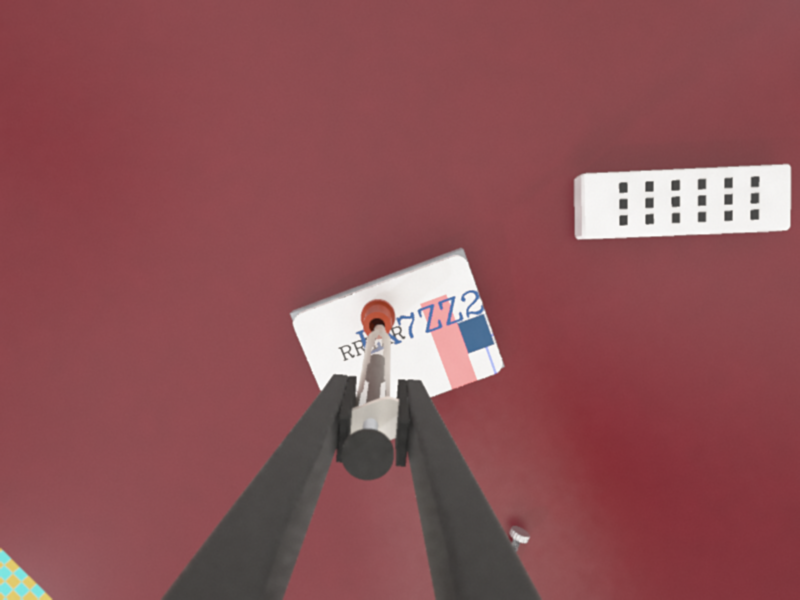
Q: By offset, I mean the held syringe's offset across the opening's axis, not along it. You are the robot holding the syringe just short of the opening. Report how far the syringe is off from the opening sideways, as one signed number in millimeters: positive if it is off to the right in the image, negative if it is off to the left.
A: +1.5 mm

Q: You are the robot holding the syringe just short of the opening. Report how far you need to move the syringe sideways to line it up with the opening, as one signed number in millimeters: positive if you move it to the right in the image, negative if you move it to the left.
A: -1.5 mm

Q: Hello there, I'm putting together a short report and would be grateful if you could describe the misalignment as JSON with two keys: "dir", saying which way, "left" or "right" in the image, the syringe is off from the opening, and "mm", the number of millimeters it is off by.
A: {"dir": "right", "mm": 1.5}

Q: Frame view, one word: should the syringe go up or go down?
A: down

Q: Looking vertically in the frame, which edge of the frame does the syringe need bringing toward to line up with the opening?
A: The bottom edge
